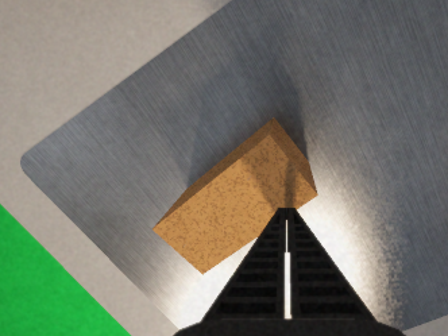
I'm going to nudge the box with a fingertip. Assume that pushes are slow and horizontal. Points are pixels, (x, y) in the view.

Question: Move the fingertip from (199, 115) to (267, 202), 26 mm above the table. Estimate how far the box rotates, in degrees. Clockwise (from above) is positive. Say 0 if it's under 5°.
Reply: 43
